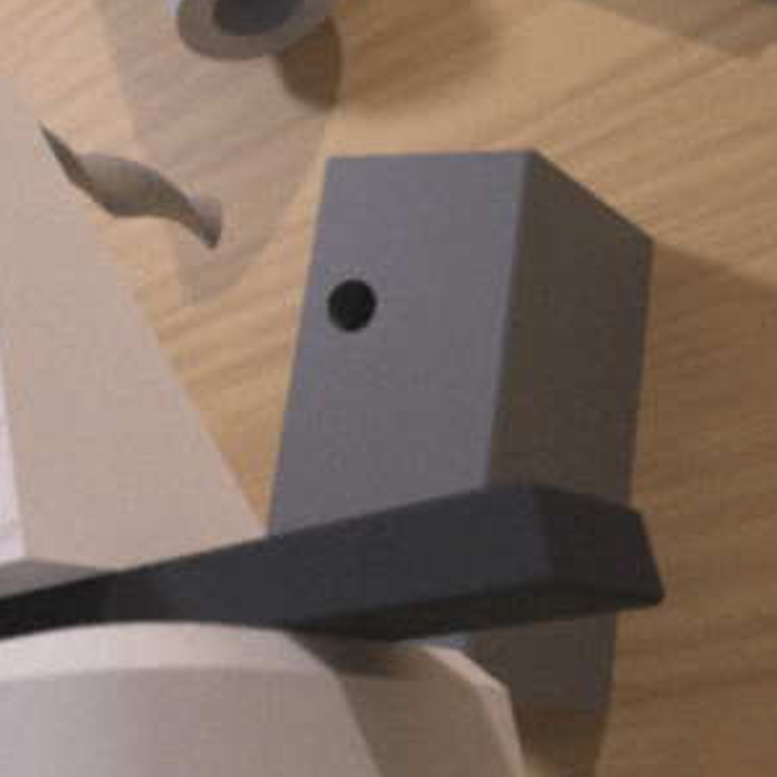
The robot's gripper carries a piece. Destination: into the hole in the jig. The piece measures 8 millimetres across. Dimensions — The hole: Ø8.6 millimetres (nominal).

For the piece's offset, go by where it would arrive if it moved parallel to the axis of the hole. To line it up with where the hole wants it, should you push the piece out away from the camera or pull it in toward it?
Pull in
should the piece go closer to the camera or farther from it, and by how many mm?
closer to the camera, 2 mm
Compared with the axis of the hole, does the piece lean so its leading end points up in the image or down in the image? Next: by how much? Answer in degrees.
3.2° up
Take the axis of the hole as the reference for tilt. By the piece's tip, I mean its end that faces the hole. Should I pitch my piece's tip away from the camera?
Yes.
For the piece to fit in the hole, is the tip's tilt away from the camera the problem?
No
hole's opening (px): (351, 305)
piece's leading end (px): (212, 222)
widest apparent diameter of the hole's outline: 55 px
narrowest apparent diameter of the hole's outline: 48 px
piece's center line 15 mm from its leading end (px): (136, 193)
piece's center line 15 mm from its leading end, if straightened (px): (143, 190)
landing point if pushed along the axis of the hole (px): (348, 287)
